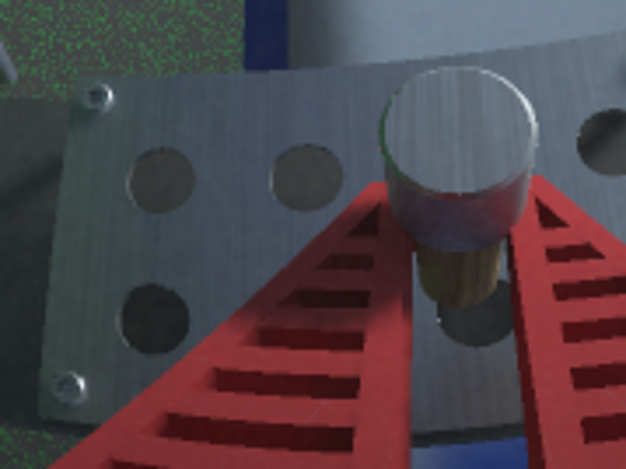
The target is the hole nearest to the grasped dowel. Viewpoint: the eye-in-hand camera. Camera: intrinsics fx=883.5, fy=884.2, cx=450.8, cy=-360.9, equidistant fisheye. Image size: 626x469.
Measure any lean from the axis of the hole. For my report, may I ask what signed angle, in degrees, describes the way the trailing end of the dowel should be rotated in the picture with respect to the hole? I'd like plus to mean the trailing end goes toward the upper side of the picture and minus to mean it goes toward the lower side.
-5°
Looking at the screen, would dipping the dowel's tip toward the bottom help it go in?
No
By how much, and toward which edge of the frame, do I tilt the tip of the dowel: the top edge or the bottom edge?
5° toward the top edge
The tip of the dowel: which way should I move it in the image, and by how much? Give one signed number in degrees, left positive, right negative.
-4°
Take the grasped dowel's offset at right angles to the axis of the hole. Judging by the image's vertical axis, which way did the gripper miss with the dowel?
Down
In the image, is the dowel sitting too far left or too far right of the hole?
Left
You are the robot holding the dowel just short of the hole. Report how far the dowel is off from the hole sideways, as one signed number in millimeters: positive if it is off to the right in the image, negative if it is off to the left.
-0.9 mm
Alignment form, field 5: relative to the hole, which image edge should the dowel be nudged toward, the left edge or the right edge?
Right edge
